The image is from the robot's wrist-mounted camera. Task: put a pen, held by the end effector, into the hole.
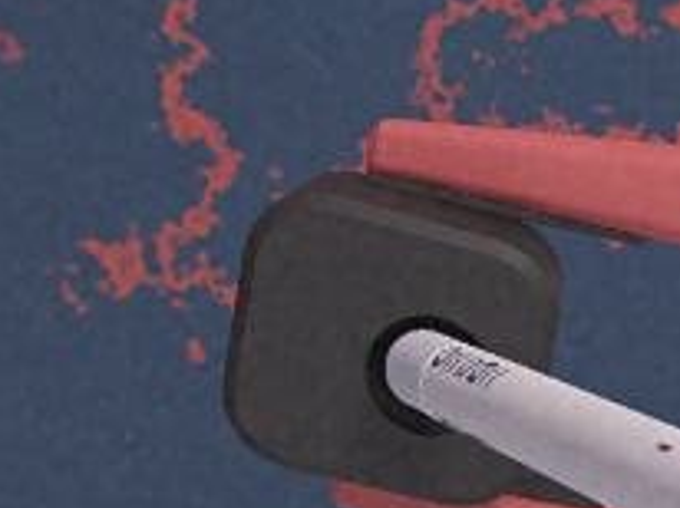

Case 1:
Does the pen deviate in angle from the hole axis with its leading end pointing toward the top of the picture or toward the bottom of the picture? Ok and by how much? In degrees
down, 1°

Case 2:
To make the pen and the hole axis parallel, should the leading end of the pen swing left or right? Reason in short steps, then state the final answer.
Leading end at (422, 368)
50 mm back along its center line: (593, 446)
If it were straight, that would be at (369, 480)
The difference has a component of 223.0 px right
At about 11.96 px/mm, that's 223.0 / 11.96 = 18.6 mm
Its back end leans asin(18.6 / 50) = 22° that way, so its leading end points left
Answer: right

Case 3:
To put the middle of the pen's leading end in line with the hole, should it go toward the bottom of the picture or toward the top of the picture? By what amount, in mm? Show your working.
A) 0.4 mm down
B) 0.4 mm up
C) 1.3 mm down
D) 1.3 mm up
Leading end at (422, 368), hole at (429, 376)
Gap along the axis ≈ 2.0 mm
Pushed straight in, it lands at (424, 365)
Its miss has a component of 11.7 px toward the top of the picture
Scale that way ≈ 9.12 px/mm
Offset = 11.7 / 9.12 = 1.3 mm
Answer: C
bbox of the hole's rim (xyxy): [364, 315, 492, 435]
